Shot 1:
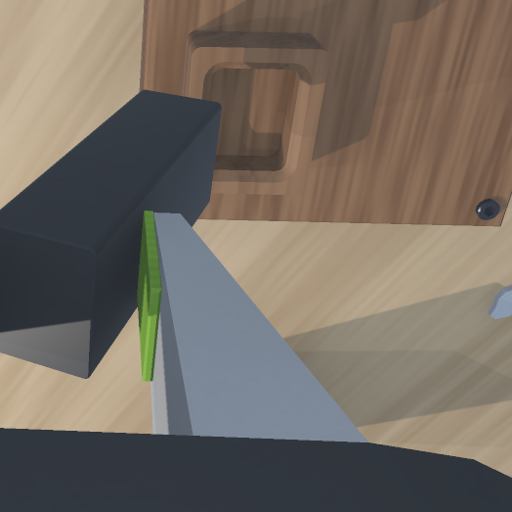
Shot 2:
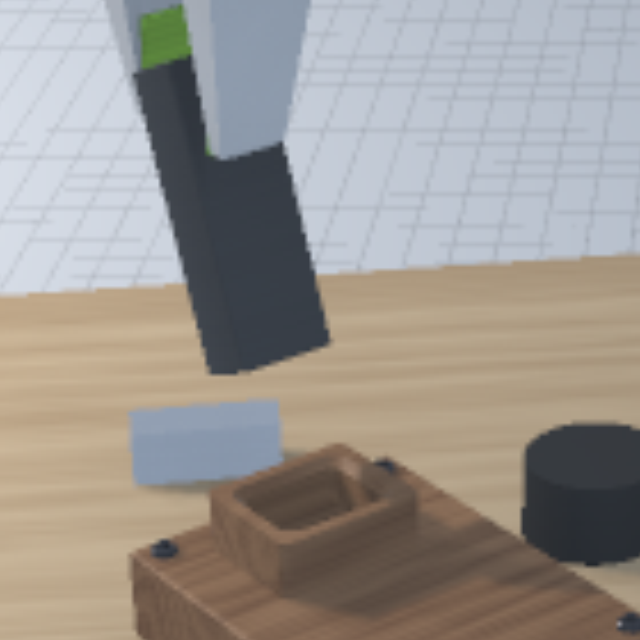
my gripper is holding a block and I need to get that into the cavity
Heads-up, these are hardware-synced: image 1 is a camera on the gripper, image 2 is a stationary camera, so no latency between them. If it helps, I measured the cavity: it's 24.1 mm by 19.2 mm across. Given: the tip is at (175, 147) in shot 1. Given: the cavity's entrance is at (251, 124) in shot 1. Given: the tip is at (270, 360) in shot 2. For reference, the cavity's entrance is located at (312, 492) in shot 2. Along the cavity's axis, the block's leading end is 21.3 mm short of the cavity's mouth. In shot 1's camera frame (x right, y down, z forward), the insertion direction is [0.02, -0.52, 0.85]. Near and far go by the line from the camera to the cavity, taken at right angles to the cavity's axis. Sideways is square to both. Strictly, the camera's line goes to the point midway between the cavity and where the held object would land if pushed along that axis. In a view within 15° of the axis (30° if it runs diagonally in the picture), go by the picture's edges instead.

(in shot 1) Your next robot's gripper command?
Swing the block's rear end 21° to the right and 9° away from the viewer, pivoting on its tip. Shift the block 16.3 mm to the right and 9.9 mm away from the viewer. Then guide it straight in.
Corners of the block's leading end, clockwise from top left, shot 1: (140, 88), (222, 102), (209, 204), (132, 188)
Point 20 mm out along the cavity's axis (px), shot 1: (267, 161)
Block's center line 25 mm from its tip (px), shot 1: (130, 198)
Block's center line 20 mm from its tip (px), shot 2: (246, 261)
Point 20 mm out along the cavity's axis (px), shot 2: (309, 402)
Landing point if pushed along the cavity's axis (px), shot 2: (274, 454)
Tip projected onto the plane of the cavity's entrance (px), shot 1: (168, 109)

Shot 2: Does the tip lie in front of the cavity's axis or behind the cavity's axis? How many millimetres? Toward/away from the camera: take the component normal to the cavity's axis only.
17.5 mm behind

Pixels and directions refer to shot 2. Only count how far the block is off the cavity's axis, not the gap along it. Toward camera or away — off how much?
17.5 mm away from the camera.

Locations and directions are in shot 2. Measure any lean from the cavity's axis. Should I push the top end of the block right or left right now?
Right
